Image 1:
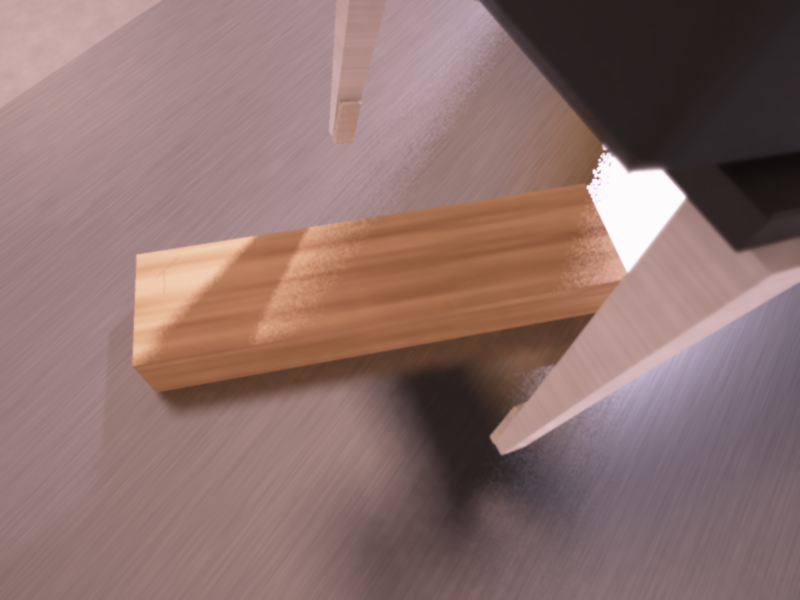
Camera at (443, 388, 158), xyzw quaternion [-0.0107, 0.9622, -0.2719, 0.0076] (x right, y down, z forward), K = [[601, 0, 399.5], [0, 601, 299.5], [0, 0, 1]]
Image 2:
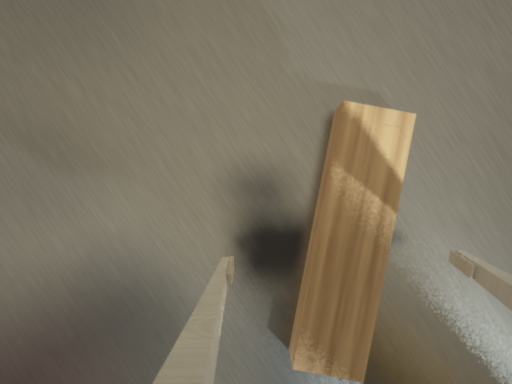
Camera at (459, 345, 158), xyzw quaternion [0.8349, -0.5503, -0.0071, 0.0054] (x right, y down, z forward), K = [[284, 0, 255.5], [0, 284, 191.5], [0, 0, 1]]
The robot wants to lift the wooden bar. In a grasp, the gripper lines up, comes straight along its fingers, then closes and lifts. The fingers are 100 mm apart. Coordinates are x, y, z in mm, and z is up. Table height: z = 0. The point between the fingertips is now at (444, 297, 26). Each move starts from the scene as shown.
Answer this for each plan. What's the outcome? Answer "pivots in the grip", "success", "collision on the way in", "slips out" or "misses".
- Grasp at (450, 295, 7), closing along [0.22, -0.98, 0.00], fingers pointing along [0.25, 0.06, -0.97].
success
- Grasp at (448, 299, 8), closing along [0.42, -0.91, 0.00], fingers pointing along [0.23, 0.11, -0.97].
success
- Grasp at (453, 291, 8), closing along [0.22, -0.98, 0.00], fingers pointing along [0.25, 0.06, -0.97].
success
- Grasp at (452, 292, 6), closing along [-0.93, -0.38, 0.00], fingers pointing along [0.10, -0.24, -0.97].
collision on the way in
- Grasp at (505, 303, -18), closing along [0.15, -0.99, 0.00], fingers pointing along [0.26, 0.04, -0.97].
collision on the way in
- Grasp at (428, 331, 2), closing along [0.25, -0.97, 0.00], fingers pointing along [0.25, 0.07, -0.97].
collision on the way in
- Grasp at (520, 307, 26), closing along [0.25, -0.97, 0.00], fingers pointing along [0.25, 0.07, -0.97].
misses
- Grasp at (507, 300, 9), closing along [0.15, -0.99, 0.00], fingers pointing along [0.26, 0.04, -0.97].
success
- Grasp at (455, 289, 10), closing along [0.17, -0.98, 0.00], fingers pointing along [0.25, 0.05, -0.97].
success
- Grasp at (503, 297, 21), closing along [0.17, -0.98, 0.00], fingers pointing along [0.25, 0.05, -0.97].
misses
